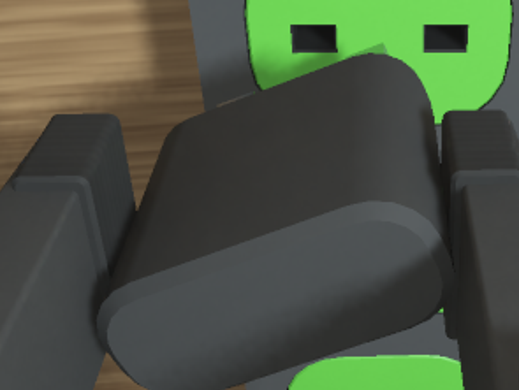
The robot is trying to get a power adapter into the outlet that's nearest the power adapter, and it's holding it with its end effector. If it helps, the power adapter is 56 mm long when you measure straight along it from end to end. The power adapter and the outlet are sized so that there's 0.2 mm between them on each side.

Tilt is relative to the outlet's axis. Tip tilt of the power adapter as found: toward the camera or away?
As found, the tip is tilted 4.3° away from the camera.
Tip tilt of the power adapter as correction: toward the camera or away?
As correction, the tip should be tilted 4.3° toward the camera.
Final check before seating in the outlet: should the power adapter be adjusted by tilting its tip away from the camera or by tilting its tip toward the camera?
It should be adjusted by tilting its tip 4.3° toward the camera.
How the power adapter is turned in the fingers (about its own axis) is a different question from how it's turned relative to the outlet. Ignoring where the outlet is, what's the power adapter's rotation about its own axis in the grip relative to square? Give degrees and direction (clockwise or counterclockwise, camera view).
21.8° counterclockwise
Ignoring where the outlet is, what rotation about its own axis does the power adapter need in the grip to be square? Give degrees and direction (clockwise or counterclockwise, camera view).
21.8° clockwise
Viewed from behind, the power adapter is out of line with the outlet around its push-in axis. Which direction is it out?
Counterclockwise
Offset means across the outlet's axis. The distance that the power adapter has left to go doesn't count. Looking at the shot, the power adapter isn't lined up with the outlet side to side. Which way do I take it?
Right
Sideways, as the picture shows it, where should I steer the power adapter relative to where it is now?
Further right
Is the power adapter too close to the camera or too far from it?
Too far
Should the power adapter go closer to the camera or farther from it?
Closer
